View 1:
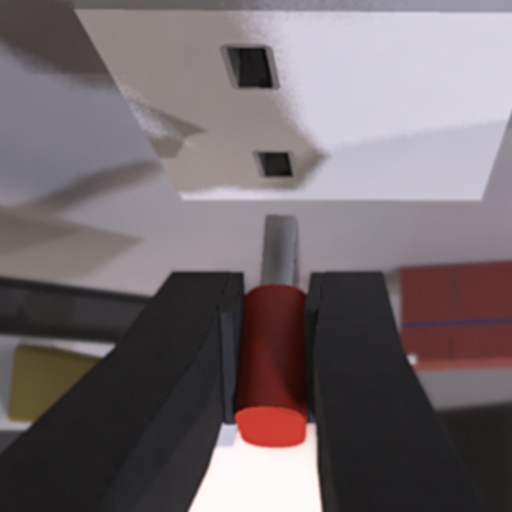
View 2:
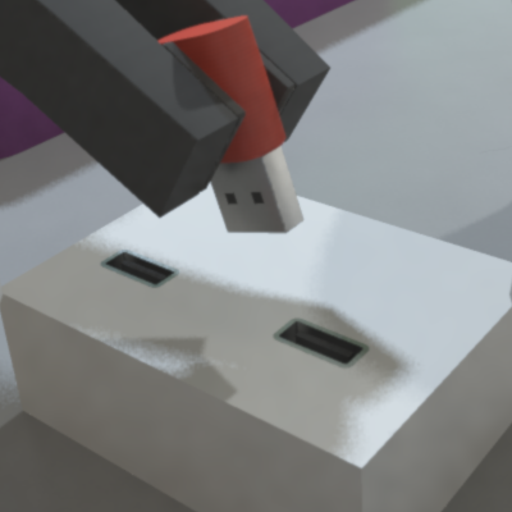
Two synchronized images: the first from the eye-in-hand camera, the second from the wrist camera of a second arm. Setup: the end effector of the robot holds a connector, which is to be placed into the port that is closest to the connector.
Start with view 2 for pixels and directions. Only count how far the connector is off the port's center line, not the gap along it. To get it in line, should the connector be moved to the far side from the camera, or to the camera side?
To the camera side, 8.6 mm.
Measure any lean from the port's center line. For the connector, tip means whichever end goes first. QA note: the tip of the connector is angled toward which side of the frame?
Right
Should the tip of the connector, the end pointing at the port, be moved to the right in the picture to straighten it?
No
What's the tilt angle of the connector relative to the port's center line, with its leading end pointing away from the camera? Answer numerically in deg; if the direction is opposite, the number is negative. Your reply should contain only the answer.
-10.3
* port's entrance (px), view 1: [276, 164]
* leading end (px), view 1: [283, 236]
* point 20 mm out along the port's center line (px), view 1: [273, 286]
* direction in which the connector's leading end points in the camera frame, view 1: [0.00, -0.86, 0.51]
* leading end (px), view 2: [265, 227]
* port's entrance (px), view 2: [320, 342]
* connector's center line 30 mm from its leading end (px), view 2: [201, 31]
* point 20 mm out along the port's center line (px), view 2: [316, 223]
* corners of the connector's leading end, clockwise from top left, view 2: [226, 233], [245, 220], [305, 220], [286, 234]
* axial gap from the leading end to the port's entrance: 14.9 mm
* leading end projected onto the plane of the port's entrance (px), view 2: [271, 310]
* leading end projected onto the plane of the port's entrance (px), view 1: [285, 140]
